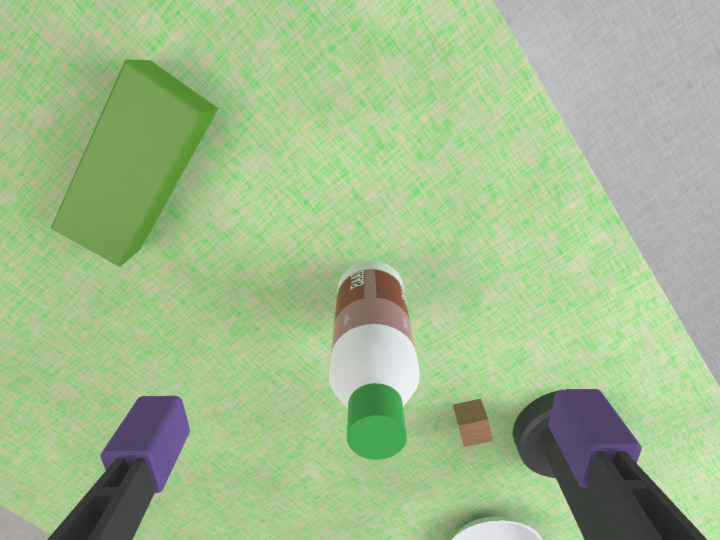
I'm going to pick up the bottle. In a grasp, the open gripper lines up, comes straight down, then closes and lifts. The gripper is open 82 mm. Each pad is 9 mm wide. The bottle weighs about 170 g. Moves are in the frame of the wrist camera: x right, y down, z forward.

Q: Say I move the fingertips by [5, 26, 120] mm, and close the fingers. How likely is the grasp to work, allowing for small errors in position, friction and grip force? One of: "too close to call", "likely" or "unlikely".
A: too close to call
